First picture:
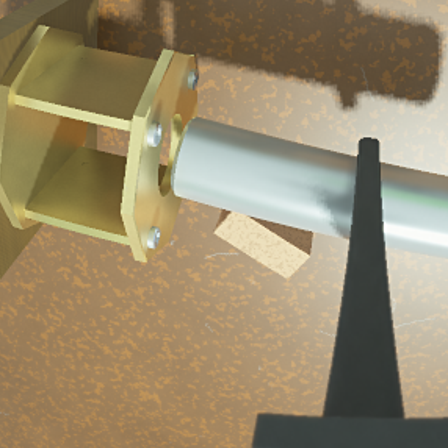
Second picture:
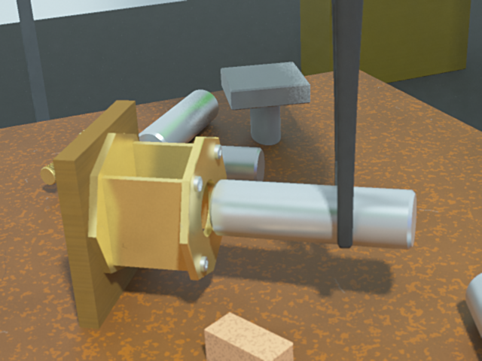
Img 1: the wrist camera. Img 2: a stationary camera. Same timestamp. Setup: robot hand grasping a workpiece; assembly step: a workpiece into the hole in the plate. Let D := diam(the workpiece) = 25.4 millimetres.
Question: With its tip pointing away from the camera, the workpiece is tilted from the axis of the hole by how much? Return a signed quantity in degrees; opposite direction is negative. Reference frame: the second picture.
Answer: 5
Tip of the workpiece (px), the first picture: (183,154)
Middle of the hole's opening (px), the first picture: (170,155)
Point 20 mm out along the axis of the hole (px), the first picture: (234,167)
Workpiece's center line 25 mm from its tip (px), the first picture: (262,176)
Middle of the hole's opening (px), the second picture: (209,207)
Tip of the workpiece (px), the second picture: (217,207)
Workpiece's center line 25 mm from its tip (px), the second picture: (270,210)
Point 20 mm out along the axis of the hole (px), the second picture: (252,210)
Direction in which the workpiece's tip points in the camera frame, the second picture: [-0.95, -0.05, 0.29]
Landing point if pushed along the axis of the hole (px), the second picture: (209,206)
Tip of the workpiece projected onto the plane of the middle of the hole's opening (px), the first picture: (170,152)

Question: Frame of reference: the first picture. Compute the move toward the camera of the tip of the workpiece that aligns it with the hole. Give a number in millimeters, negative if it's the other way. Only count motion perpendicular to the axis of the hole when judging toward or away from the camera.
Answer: -1

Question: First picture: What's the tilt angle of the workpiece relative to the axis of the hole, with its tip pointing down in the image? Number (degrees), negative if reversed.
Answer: -5

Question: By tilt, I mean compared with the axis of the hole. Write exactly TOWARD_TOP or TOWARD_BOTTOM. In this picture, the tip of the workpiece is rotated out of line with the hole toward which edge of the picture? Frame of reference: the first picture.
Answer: TOWARD_TOP
